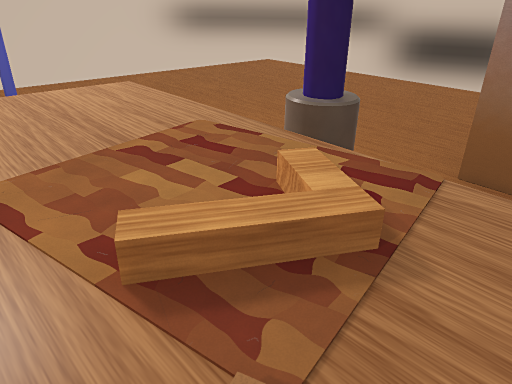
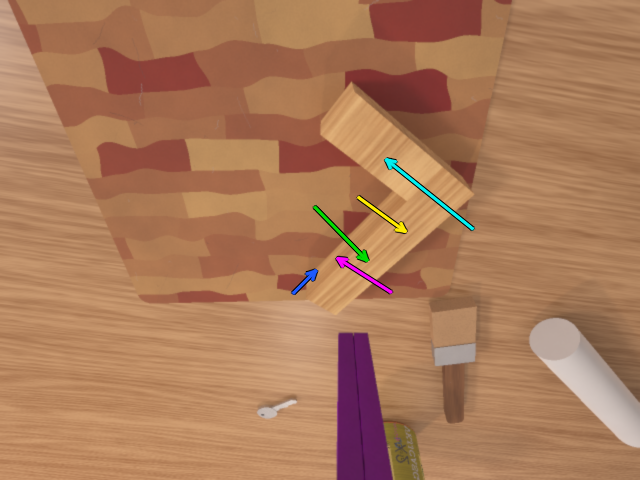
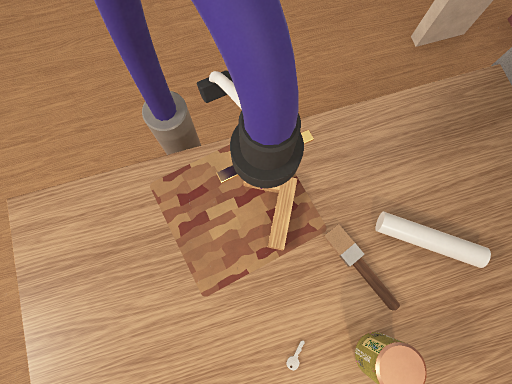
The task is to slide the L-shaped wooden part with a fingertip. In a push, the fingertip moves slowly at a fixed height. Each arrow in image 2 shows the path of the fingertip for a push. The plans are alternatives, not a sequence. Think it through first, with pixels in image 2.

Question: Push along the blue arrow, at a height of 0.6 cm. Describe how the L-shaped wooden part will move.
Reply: Center of mass: (379, 212)
Path: (293, 292) to (315, 271)
The line of the push goes through the center of mass.
That leaves almost no lever to turn it.
Answer: It slides along with almost no turn.

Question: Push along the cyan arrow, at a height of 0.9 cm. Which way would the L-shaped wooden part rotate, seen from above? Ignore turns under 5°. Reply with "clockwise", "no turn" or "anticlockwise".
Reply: Center of mass: (379, 212)
Path: (472, 228) to (386, 159)
Looking along the push, its line passes 2.9 cm right of the center of mass.
Pushing on the right turns it counterclockwise.
Answer: anticlockwise

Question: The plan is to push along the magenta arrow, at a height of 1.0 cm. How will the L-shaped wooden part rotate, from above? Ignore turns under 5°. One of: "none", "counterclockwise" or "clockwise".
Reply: Center of mass: (379, 212)
Path: (390, 292) to (337, 258)
Looking along the push, its line passes 5.0 cm left of the center of mass.
Pushing on the left turns it clockwise.
Answer: clockwise
